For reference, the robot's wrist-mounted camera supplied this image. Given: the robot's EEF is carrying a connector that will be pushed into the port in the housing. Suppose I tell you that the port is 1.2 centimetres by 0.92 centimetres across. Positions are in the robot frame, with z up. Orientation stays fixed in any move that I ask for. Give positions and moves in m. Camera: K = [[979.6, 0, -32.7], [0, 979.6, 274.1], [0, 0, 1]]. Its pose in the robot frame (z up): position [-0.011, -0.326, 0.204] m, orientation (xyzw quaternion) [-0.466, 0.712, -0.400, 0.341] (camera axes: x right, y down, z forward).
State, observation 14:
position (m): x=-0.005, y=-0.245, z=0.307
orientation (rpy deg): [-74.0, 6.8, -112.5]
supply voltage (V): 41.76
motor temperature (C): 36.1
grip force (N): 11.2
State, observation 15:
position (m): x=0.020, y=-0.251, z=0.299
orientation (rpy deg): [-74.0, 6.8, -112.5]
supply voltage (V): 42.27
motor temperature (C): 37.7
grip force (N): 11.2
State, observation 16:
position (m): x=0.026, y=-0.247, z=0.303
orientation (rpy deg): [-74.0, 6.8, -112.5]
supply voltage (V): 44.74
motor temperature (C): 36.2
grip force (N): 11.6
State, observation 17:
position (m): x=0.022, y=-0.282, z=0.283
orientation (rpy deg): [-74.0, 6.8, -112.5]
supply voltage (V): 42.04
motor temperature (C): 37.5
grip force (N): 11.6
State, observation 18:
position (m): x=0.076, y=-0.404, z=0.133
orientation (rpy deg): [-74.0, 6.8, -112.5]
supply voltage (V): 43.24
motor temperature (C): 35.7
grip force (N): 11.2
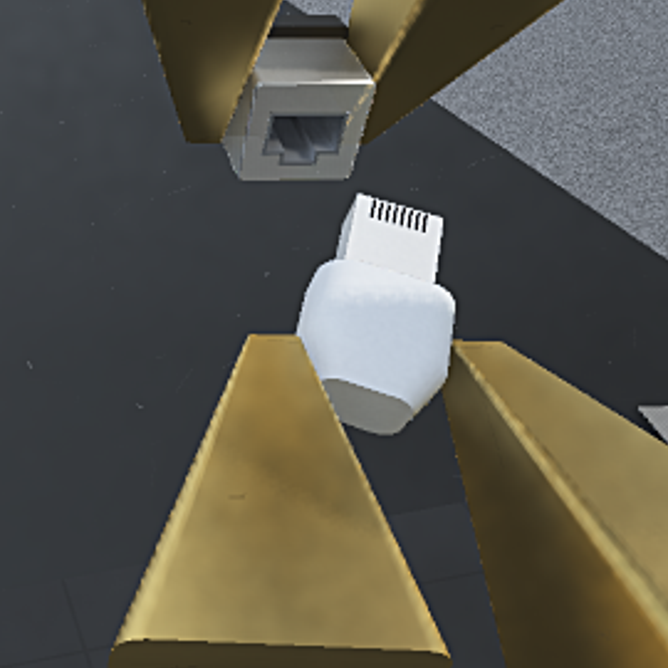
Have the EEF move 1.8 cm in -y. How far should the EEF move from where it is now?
x=0.000, y=-0.018, z=0.000
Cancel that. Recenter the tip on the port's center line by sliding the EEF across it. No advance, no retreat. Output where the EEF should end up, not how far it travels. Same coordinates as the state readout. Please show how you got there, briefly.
Now at x=0.076, y=-0.404, z=0.133
Move by x=0.002, y=0.002, z=-0.005
x: 0.076 + 0.002 = 0.078
y: -0.404 + 0.002 = -0.402
z: 0.133 - 0.005 = 0.128
Answer: x=0.078, y=-0.402, z=0.128
